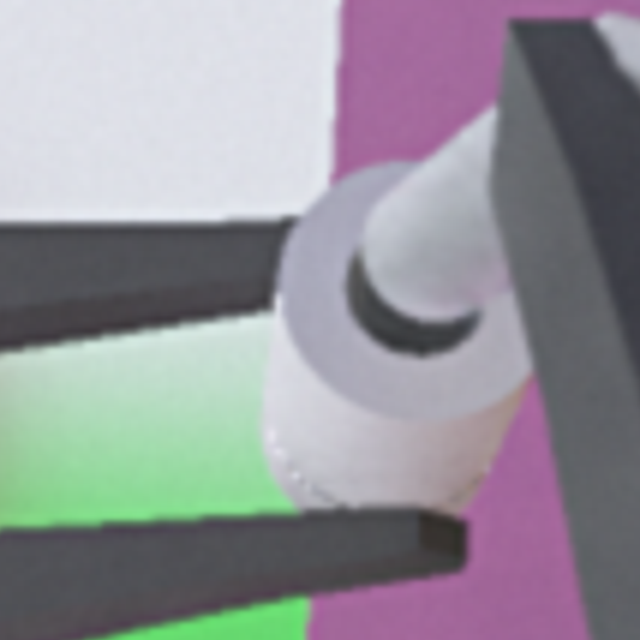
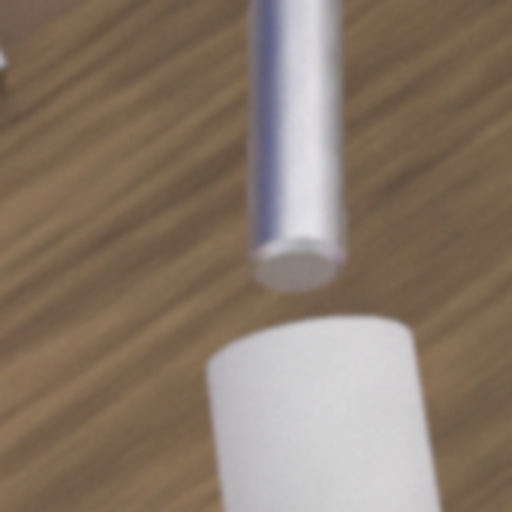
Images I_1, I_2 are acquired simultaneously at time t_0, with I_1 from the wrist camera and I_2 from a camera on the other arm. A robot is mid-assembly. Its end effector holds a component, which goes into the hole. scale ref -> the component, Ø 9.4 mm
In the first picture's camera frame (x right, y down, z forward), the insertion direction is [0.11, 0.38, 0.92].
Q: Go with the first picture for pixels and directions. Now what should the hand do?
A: Swing the component's back end 9° left and 7° away from the camera, pivoting on its leading end. Then guide it straight in.

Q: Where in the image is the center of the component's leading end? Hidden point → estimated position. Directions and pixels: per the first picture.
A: (430, 251)

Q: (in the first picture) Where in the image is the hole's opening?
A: (416, 289)

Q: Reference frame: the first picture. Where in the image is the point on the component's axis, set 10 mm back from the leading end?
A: (464, 228)

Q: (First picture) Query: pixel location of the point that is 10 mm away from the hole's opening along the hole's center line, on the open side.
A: (429, 243)

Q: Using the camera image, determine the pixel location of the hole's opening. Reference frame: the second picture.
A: (307, 355)

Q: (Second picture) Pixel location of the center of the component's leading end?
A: (295, 272)

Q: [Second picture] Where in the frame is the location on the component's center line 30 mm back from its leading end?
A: (295, 22)

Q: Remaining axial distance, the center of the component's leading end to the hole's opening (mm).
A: 9 mm

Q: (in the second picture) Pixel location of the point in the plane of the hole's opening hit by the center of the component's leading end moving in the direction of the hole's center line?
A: (308, 356)

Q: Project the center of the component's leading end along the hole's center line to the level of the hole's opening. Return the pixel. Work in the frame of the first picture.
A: (418, 290)
